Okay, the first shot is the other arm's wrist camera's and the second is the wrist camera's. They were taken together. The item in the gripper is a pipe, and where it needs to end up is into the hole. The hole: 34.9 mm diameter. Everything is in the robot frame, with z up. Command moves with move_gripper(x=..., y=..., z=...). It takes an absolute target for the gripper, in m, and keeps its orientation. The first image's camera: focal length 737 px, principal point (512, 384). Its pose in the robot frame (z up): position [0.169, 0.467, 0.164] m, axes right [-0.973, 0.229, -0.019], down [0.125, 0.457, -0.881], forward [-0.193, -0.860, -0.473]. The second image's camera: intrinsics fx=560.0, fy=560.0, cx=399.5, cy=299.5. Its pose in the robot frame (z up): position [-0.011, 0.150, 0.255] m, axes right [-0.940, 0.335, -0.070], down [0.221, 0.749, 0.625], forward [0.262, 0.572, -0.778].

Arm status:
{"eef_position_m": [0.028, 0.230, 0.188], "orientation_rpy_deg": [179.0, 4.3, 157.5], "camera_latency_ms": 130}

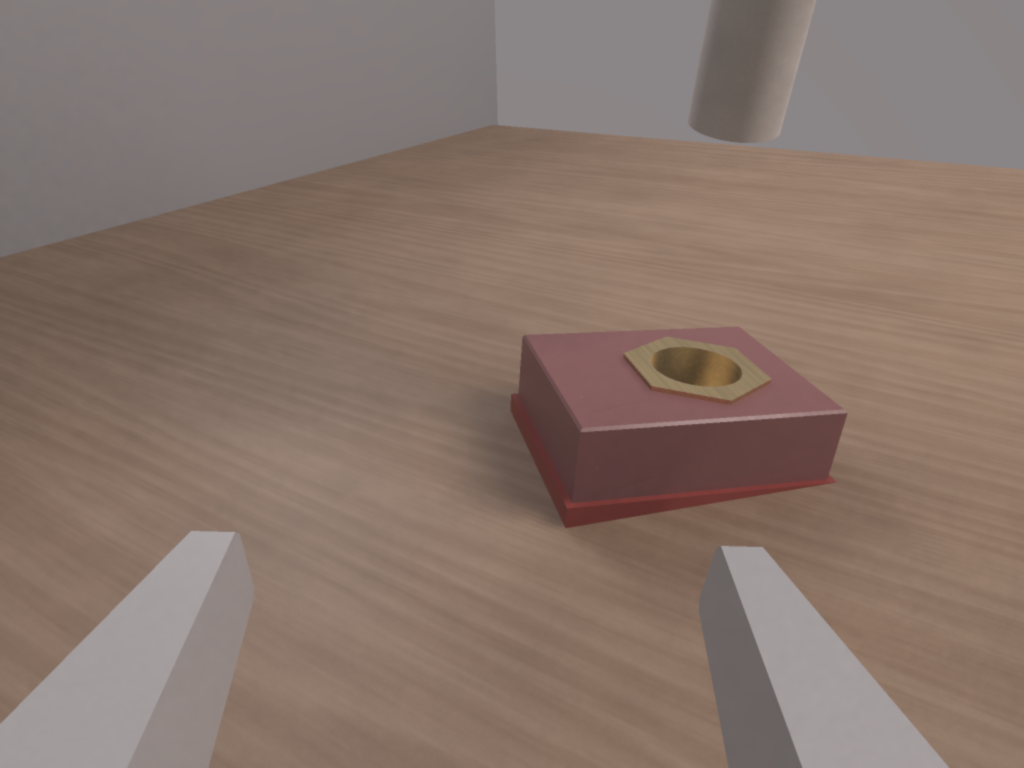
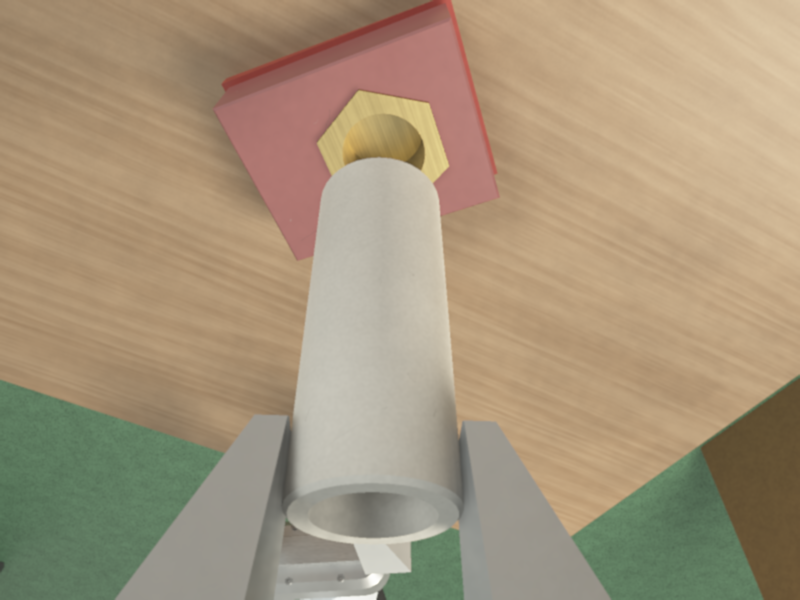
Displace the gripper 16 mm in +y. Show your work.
Now at [0.028, 0.230, 0.188]
Move by [0.000, 0.016, 0.000]
x: 0.028 + 0.000 = 0.028
y: 0.230 + 0.016 = 0.246
z: 0.188 + 0.000 = 0.188
Final answer: move_gripper(x=0.028, y=0.246, z=0.188)
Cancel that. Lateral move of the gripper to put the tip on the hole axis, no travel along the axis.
move_gripper(x=0.036, y=0.249, z=0.189)
